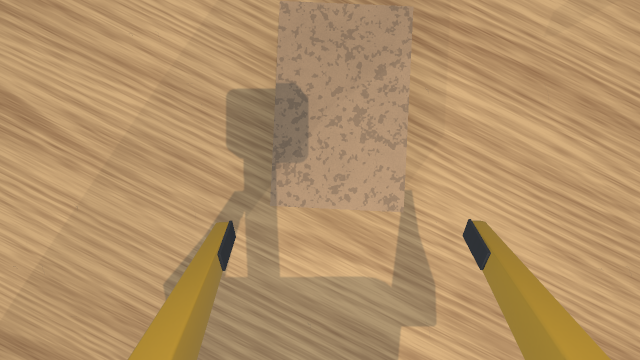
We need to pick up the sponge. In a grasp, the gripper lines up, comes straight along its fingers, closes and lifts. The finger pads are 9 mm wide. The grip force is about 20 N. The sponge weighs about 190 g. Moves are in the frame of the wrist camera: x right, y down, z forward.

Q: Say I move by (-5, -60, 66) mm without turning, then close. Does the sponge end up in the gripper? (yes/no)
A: yes

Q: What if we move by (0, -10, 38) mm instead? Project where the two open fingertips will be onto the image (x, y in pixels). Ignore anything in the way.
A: (255, 197) and (429, 196)

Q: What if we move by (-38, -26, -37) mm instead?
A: (52, 153) and (388, 150)

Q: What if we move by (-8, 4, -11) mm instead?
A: (202, 245) and (457, 244)

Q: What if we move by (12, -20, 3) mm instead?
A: (266, 176) and (491, 175)

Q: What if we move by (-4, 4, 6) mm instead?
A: (229, 236) and (449, 235)

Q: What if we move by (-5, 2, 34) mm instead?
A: (243, 220) and (422, 219)

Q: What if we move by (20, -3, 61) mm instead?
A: (297, 207) and (448, 206)

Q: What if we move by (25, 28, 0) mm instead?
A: (299, 300) and (530, 299)
